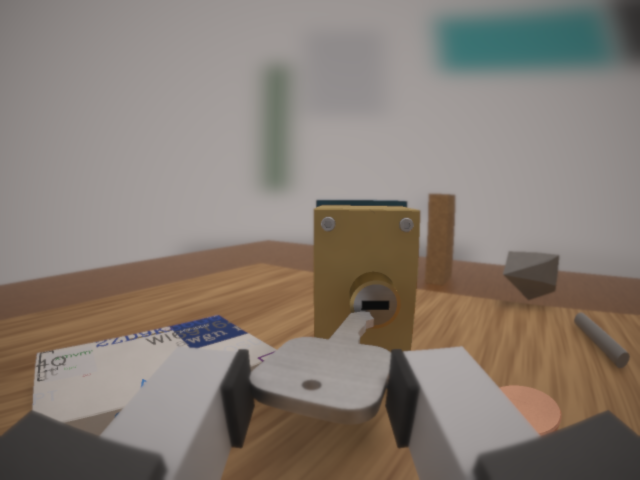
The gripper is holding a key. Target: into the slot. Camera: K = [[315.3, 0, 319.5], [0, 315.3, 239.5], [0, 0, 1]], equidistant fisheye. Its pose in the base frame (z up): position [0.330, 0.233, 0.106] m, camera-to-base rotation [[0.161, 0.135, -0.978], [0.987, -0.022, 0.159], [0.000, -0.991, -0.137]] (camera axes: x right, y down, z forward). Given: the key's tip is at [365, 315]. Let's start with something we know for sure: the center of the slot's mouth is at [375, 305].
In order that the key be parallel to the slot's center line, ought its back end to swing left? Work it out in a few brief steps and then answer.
Tip at [365, 315]
50 mm back along its center line: [306, 399]
If it were straight, that would be at [378, 410]
The difference has a component of 69.3 px left
At about 5.26 px/mm, that's 69.3 / 5.26 = 13.2 mm
Its back end leans asin(13.2 / 50) = 15° that way, so its tip points right
Final answer: No

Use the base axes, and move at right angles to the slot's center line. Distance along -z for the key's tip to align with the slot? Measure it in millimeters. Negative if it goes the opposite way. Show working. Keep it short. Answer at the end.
Move right ≈ 3.9 mm, along [0.24, 0.94, 0.23]
Move to the far side ≈ -2.0 mm, along [0.05, 0.22, -0.97]
z: 3.9 × 0.23 + -2.0 × -0.97 = 2.8 mm
Final answer: -2.8

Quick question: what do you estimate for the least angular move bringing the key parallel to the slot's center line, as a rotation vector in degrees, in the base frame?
[0, 1, 16]

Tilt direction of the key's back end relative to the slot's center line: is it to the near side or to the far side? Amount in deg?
Near side, 5°

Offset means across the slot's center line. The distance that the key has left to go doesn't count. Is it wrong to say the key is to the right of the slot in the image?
Yes

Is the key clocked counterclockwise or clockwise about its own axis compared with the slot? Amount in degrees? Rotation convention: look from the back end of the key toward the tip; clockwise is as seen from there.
0°

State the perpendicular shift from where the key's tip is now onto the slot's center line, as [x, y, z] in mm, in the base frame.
[0.8, 3.3, 2.8]

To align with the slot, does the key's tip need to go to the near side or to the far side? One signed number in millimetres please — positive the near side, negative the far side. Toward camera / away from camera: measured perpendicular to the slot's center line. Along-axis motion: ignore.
2.0

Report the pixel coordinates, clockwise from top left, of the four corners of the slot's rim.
[361, 300], [389, 300], [389, 310], [361, 309]

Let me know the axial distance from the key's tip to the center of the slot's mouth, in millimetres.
2.5 mm

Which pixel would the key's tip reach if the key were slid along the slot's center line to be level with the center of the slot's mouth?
[365, 312]

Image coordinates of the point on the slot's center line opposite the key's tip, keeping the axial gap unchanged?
[376, 307]
